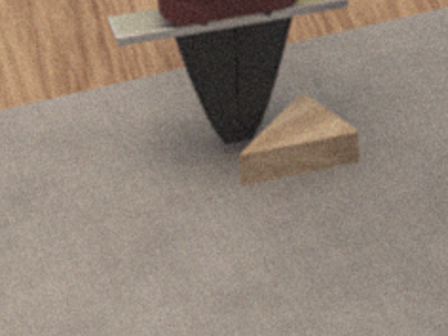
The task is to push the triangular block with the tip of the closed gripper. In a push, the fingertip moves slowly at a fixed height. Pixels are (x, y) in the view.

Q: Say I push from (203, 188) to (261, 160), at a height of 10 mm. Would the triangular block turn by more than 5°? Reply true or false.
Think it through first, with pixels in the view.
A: In the view, it goes mostly right.
The center of mass is at (301, 140).
The push's line passes through the center of mass.
Pushing right, through the center of mass, slides it with almost no turn.
Answer: false
